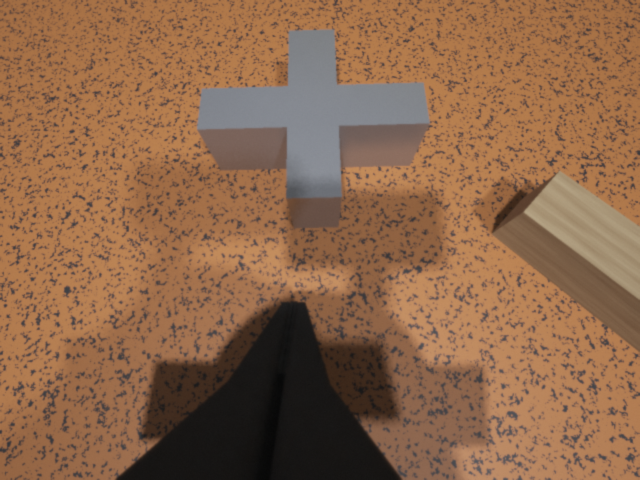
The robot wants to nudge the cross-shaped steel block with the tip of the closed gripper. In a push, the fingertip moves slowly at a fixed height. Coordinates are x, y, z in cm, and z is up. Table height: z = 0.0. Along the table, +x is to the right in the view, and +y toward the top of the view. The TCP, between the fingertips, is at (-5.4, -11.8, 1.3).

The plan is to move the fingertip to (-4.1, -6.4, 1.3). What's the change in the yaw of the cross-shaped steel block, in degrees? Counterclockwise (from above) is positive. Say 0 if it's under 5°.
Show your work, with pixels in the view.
The push goes from (294, 323) to (331, 177).
In the view, it goes mostly up.
The center of mass is at (313, 130).
The push's line passes right of the center of mass.
Pushing up, right of the center of mass, turns it counterclockwise.
Answer: 9
